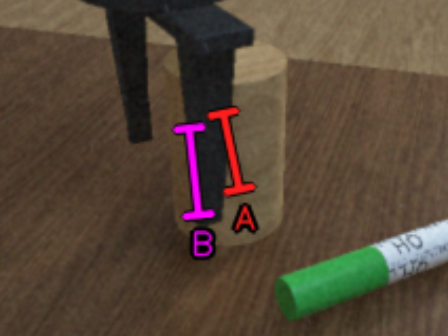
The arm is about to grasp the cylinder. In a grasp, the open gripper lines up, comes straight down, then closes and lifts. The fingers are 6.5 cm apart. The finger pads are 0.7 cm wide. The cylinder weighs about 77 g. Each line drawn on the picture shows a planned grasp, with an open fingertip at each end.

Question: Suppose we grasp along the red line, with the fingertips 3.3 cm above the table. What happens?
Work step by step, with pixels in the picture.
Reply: Open fingertips: (223, 113) and (239, 189)
Way in: clear.
The fingers overlap it by 3.9 cm from their tips.
Width at the pads: 4.7 cm
Once gripped, the pads press on it head-on.
Weight: about 77 g
Center of mass: (227, 141), 0.2 cm horizontally from the middle of where it's gripped
The pads can hold that.
Answer: It's held firmly, and lifts cleanly.
